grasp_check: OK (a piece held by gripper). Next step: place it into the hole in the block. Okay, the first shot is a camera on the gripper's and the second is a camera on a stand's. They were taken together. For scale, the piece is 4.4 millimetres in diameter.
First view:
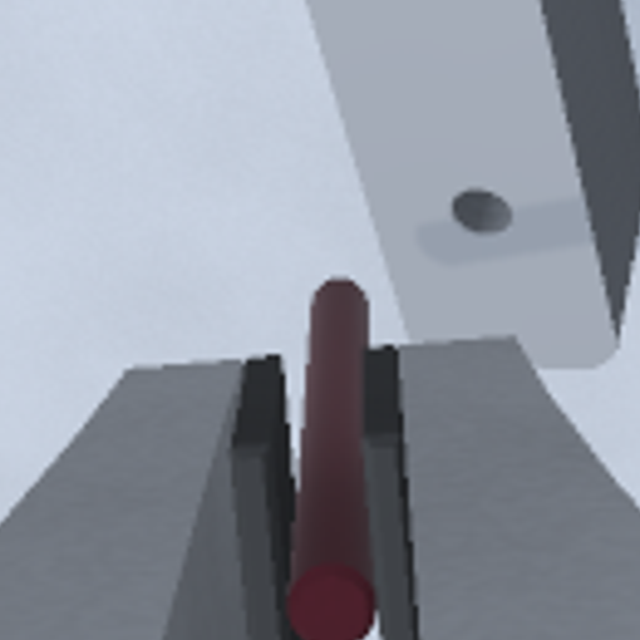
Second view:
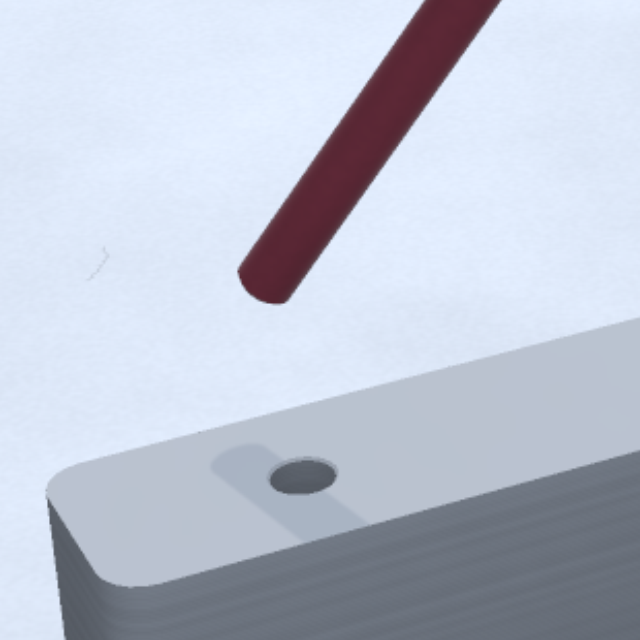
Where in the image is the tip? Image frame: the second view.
(261,287)
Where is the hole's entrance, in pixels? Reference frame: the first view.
(482,214)
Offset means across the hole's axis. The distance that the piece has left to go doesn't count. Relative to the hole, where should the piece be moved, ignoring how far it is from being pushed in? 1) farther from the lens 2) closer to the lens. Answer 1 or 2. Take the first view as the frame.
2
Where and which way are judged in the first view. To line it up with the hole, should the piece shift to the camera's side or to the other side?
the camera's side
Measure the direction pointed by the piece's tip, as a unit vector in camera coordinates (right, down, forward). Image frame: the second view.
[-0.56, 0.69, 0.46]
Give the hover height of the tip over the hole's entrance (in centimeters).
1.13 cm
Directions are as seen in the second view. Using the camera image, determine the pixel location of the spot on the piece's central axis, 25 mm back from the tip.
(430,46)
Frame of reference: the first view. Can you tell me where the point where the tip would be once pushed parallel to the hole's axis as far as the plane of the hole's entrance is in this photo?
(374,205)
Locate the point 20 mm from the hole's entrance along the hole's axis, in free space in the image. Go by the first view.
(428,401)
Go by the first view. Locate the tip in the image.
(339,304)
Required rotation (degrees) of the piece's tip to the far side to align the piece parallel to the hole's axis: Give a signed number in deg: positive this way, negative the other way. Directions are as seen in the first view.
-34
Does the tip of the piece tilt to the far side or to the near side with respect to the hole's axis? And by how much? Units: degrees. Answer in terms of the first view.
Far side, 34 deg
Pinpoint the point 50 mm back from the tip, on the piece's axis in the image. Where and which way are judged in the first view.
(333,560)
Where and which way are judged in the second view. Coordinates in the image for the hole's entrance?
(302,475)
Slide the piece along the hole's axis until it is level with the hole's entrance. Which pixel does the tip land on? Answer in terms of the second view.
(273,417)
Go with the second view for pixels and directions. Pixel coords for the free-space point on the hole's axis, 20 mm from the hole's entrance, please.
(282,237)
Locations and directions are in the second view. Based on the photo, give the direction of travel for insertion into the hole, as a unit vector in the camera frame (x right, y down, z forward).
[0.00, 0.88, 0.48]
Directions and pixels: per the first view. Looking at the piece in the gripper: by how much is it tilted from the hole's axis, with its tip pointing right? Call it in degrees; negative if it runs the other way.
-6
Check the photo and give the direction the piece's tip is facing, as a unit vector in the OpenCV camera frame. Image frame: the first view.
[0.02, -0.08, 1.00]
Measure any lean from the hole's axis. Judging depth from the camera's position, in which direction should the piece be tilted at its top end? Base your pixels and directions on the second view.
Away from the camera's position
